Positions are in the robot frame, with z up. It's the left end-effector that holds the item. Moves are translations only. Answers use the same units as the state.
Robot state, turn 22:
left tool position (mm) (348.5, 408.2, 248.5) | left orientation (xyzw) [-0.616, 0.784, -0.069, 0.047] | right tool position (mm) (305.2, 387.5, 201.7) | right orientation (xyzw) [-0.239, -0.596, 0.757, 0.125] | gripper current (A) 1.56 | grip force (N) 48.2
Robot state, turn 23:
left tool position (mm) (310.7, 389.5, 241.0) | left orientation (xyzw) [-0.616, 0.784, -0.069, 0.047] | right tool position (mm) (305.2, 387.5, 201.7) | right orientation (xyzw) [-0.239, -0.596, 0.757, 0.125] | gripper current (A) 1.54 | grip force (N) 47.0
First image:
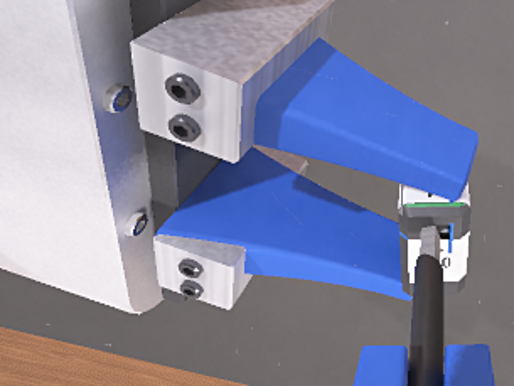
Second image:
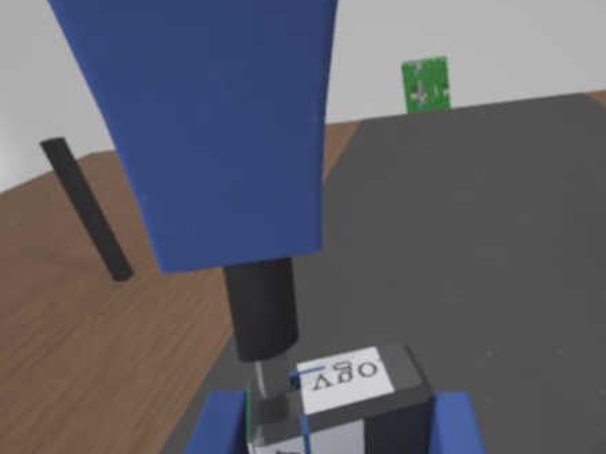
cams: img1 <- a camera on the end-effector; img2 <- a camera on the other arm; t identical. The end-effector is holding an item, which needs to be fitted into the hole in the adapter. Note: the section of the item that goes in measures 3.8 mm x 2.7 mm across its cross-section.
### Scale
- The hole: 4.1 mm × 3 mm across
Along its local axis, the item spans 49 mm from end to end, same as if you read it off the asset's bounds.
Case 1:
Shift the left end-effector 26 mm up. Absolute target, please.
(310.7, 389.5, 267.0)
